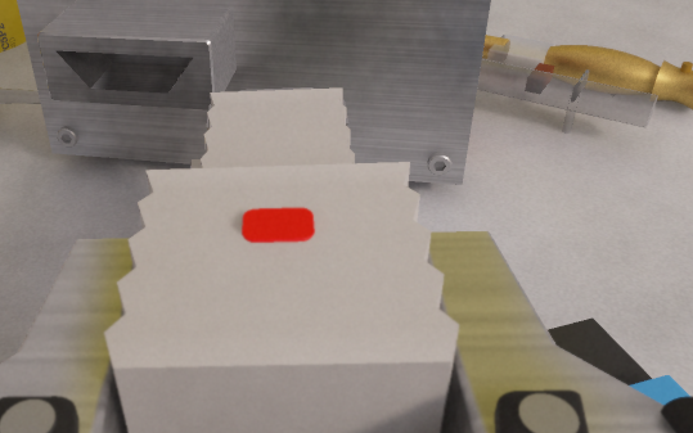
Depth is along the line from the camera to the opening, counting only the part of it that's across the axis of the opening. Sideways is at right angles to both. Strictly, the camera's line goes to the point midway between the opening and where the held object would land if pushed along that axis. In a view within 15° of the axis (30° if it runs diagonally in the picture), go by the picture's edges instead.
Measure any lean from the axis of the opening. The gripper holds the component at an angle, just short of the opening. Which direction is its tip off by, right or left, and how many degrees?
Left, 9.2 degrees
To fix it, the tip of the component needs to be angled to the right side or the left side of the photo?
It needs to be angled to the right side.
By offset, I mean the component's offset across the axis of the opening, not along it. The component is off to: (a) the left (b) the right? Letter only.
b
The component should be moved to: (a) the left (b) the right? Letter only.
a
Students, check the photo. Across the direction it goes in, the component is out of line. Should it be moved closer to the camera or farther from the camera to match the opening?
Farther
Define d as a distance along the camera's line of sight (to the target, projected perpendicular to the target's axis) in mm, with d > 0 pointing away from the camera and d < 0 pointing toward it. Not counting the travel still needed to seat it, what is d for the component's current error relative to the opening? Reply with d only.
-16.9
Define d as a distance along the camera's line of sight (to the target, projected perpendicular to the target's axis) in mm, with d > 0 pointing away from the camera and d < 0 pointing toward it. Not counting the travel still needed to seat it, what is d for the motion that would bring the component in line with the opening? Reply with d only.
16.9
